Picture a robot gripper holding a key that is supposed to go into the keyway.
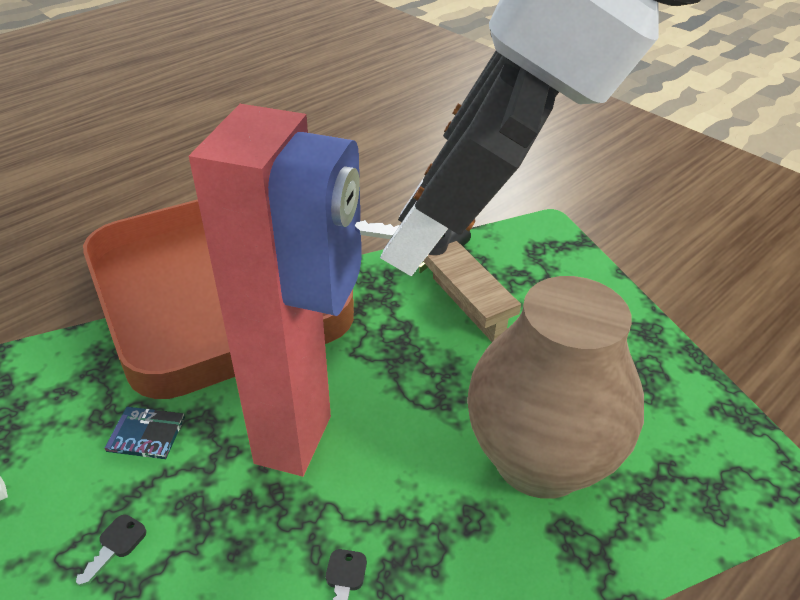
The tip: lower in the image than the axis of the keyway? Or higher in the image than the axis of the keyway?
lower
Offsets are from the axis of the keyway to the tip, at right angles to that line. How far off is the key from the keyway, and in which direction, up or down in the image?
10.7 mm down
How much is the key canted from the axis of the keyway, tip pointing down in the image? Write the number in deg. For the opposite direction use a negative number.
2
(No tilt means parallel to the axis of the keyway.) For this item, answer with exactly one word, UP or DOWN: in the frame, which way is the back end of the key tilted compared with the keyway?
UP
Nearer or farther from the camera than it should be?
farther
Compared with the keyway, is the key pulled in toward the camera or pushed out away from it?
Pushed out
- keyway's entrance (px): (350, 197)
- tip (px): (355, 226)
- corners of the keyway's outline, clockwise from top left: (353, 189), (353, 195), (346, 206), (346, 200)
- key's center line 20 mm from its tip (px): (403, 233)
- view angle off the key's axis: 74 degrees
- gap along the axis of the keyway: 2.2 mm
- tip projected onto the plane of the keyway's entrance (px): (350, 225)
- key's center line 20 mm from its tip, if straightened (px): (403, 235)
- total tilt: 2 degrees
